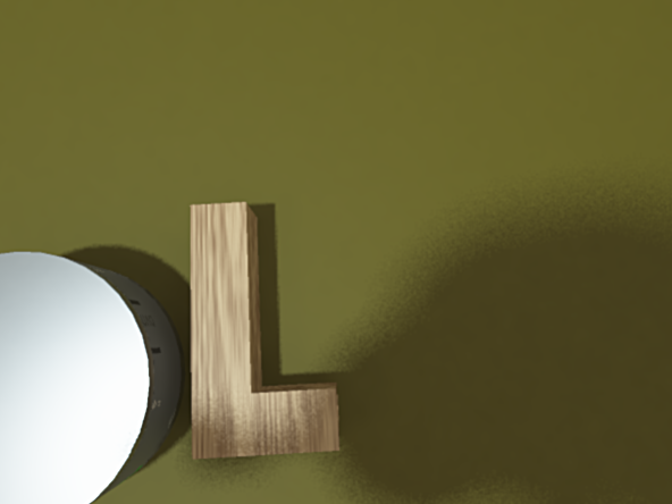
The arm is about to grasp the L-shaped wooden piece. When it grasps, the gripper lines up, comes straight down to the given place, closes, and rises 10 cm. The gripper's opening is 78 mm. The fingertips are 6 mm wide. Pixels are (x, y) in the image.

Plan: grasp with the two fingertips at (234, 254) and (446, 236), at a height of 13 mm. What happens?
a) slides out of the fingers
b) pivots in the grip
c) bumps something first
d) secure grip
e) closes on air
c
